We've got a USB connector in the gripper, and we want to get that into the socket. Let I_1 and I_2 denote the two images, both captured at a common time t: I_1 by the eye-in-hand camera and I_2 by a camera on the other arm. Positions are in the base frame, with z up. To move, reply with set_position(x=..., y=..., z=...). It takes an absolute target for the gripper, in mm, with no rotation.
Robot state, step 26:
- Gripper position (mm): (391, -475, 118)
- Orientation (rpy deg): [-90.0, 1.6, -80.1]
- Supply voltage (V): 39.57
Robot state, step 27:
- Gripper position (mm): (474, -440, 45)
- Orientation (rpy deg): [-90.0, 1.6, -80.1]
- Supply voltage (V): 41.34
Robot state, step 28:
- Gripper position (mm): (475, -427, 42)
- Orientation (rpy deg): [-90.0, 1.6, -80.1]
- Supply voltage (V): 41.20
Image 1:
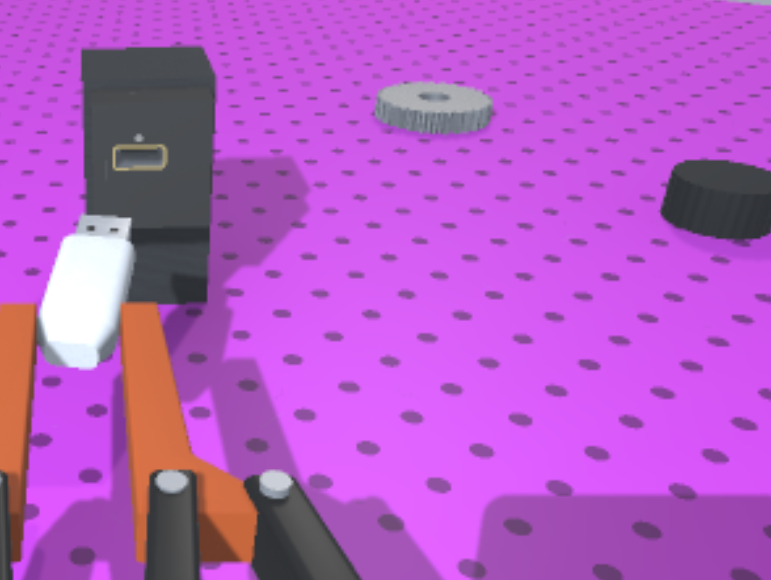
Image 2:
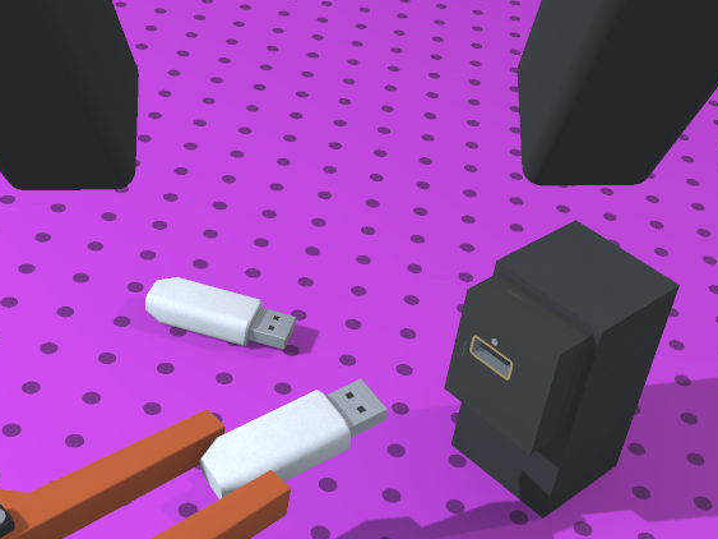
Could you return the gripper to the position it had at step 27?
set_position(x=474, y=-440, z=45)
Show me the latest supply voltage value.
41.20 V
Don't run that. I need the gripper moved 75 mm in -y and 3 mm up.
set_position(x=475, y=-502, z=45)
